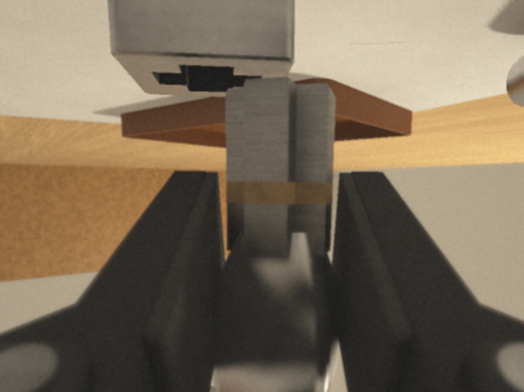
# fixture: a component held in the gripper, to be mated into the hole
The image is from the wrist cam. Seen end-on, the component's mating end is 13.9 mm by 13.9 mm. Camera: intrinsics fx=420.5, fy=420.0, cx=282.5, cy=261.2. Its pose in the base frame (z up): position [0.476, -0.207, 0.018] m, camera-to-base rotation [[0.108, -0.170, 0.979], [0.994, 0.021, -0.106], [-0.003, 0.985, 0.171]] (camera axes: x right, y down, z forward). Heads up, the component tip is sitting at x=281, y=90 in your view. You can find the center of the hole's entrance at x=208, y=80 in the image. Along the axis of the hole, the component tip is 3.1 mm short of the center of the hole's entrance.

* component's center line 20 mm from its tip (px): x=279, y=237
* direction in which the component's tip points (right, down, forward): [0.01, -0.99, -0.17]
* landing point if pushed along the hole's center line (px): x=281, y=66

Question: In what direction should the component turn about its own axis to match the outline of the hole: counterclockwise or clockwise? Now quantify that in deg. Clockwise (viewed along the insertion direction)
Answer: clockwise, 22.2°

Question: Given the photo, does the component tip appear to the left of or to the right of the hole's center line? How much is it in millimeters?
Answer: right, 10.3 mm

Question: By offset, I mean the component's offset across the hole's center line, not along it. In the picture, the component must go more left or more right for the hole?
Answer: More left

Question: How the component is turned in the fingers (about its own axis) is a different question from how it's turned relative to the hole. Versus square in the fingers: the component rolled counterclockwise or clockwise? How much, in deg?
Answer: counterclockwise, 15.5°

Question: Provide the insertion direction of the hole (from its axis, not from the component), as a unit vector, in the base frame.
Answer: [0.00, 0.00, -1.00]

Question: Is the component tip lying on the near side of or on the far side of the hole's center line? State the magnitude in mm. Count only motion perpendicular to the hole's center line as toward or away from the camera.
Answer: near side, 8.4 mm

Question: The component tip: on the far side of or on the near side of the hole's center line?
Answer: near side

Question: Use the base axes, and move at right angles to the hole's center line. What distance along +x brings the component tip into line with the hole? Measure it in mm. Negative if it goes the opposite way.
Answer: 6.3

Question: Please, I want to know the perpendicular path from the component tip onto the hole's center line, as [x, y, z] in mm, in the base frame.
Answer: [6.3, -11.8, 0.0]

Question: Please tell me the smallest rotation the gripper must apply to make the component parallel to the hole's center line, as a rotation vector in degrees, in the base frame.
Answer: [-1, 0, 0]

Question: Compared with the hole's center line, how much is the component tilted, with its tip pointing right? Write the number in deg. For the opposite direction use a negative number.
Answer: 0.6
